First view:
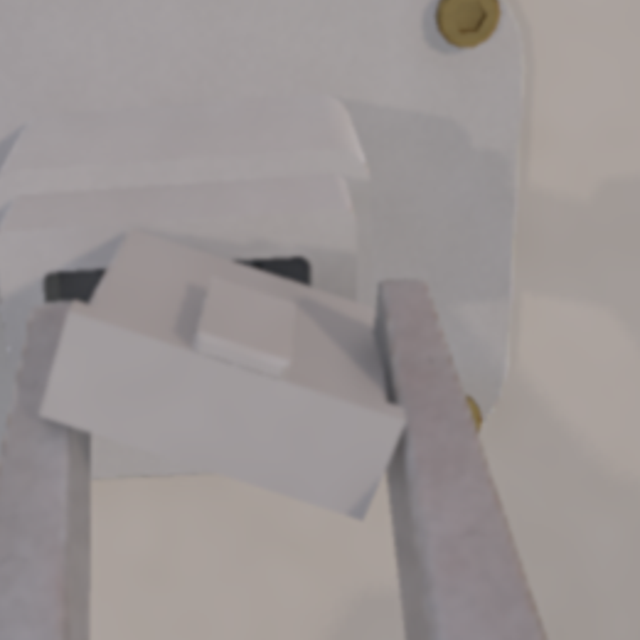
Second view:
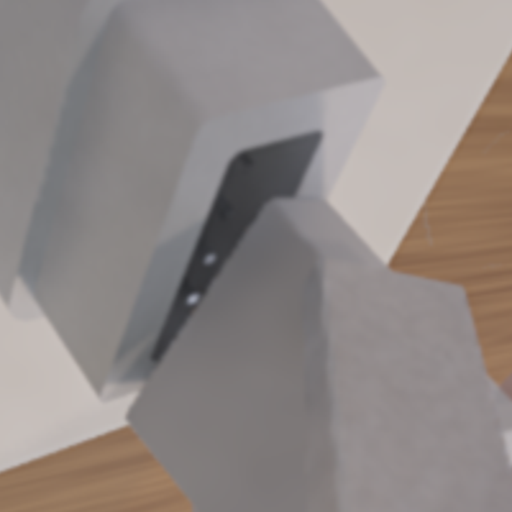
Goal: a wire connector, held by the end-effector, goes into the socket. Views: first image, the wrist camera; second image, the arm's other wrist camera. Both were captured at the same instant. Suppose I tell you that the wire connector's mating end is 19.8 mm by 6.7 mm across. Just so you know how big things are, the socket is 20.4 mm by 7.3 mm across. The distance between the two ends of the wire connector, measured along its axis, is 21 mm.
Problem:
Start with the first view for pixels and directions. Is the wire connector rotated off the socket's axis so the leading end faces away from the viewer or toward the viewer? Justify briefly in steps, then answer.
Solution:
If it were straight, the wire connector would be seen about 21° from end-on
It's seen about 18° from end-on
Its tail end leans 21 - 18 = 3° toward the viewer, so its leading end points away from the viewer
=> Away

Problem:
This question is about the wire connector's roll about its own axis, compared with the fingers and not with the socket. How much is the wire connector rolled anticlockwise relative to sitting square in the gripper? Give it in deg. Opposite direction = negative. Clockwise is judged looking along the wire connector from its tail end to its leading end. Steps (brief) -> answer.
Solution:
Across its leading end, its midline runs from x=115, y=267 to x=364, y=349
Square in the fingers, that would run from x=111, y=313 to x=373, y=303
So it's rolled about 21° clockwise
=> -21

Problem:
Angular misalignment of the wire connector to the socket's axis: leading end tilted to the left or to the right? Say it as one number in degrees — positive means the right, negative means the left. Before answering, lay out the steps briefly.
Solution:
Leading end at x=240, y=308
20 mm back along its center line: x=221, y=409
If it were straight, that would be at x=243, y=424
The difference has a component of 23.3 px to the left
At about 16.09 px/mm, that's 23.3 / 16.09 = 1.4 mm
Its tail end leans asin(1.4 / 20) = 4° that way, so its leading end points to the right
=> 4

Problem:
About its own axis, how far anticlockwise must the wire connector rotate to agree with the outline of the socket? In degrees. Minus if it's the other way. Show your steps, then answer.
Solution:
Across its leading end, its midline runs from x=115, y=267 to x=364, y=349
Matched to the socket, that would run from x=111, y=313 to x=373, y=303
So it's rolled about 21° clockwise
=> 21

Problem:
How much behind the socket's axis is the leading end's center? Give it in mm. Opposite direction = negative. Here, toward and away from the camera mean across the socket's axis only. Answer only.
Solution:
-0.6
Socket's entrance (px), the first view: x=178, y=309
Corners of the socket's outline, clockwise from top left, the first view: x=41, y=272, x=311, y=255, x=313, y=346, x=52, y=360
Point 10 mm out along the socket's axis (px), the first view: x=174, y=361
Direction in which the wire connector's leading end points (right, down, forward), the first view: [0.12, -0.44, 0.89]
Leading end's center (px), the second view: x=220, y=311
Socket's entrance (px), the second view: x=230, y=254
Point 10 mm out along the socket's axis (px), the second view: x=314, y=370
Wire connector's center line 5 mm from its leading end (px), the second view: x=264, y=362
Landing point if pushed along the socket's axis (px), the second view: x=212, y=300
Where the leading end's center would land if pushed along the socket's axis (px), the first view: x=240, y=303
